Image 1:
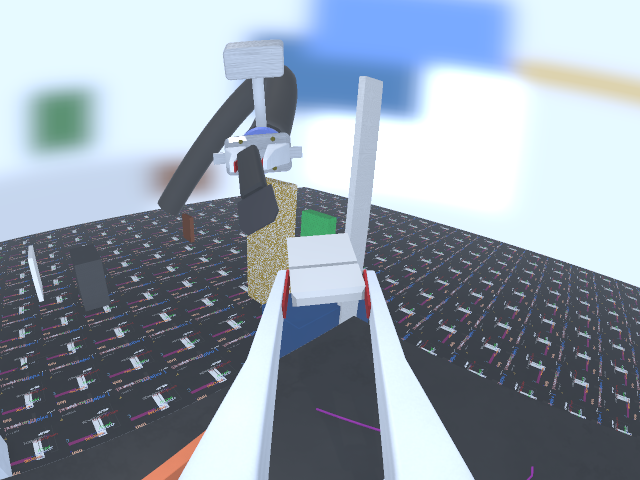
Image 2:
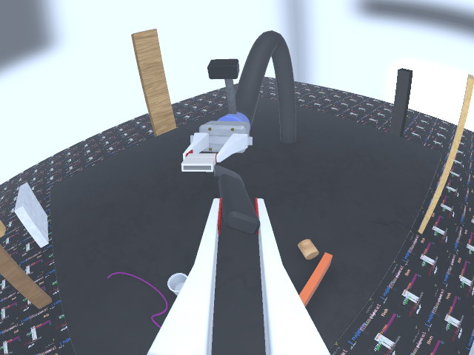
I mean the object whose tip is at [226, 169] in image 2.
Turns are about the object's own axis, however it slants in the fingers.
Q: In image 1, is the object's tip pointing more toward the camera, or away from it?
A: toward
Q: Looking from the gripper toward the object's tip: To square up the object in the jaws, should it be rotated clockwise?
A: no
